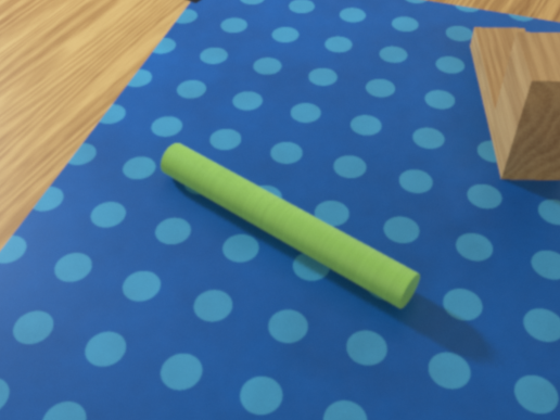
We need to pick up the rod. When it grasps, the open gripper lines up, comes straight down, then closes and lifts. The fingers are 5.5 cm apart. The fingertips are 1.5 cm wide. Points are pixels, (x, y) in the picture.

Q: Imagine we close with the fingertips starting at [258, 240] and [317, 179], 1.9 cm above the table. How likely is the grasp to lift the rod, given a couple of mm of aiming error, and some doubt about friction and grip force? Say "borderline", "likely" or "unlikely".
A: unlikely
